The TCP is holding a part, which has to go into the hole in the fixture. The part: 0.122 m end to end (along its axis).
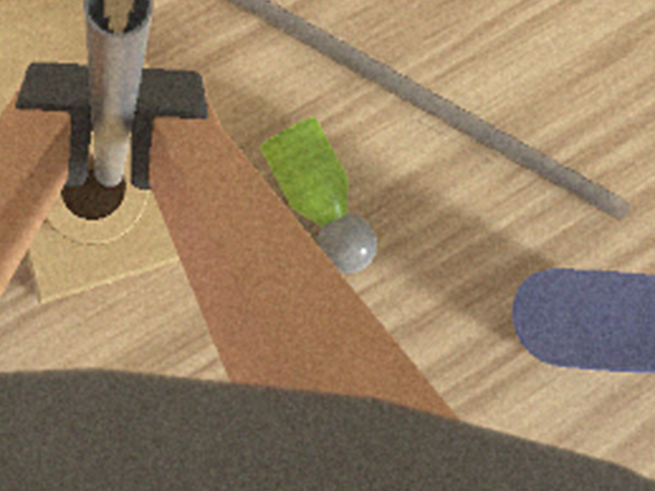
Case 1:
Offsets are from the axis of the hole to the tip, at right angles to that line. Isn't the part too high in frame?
Yes
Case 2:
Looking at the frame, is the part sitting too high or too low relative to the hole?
Too high
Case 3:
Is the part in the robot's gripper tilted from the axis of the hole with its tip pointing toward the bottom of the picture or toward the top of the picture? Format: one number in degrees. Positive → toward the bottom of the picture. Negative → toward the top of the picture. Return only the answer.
0
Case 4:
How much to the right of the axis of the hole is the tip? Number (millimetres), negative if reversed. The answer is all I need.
+3
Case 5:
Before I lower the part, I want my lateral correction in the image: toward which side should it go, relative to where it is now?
The left.
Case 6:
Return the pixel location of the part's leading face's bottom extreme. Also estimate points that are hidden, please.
(108, 186)
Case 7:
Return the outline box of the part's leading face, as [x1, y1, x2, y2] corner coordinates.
[95, 158, 123, 186]
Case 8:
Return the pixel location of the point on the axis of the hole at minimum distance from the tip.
(92, 179)
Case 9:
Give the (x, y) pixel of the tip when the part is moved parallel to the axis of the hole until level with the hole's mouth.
(108, 179)
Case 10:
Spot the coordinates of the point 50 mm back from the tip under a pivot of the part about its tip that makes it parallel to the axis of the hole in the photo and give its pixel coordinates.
(112, 134)
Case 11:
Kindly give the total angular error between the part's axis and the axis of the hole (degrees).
0°
